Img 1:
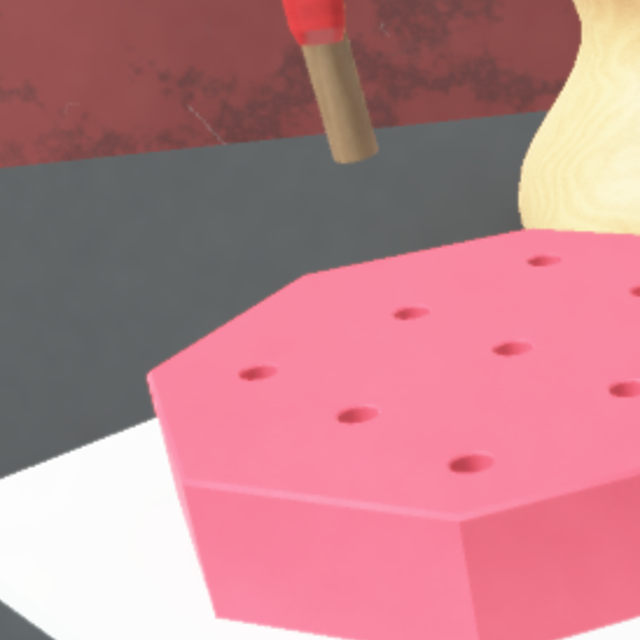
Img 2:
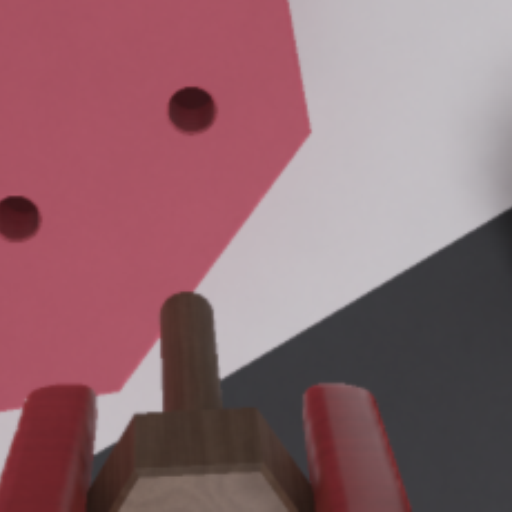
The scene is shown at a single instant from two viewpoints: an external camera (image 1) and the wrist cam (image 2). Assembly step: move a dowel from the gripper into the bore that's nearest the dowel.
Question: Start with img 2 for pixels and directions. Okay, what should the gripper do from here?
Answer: Swing the dowel's rear end 2 degrees left and 5 degrees towards the camera, pivoting on its tip. Shift the dowel 0.78 cm towards the camera. Then guide it straight in.
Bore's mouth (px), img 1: [471, 462]
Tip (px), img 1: [356, 154]
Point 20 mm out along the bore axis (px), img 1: [449, 322]
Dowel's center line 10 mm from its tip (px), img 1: [333, 74]
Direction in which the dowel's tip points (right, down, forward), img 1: [0.16, 0.85, 0.50]
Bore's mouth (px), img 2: [191, 110]
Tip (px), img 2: [186, 315]
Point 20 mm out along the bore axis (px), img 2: [190, 163]
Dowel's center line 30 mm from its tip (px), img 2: [198, 500]
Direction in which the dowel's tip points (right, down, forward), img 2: [-0.04, -0.31, 0.95]
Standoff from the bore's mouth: 4.30 cm
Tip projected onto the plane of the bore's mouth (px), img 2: [189, 170]
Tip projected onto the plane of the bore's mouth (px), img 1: [412, 471]

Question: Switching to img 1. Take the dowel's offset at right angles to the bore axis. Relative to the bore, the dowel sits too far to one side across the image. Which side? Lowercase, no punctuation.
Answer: left

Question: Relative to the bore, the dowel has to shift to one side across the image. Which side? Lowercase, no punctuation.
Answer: right
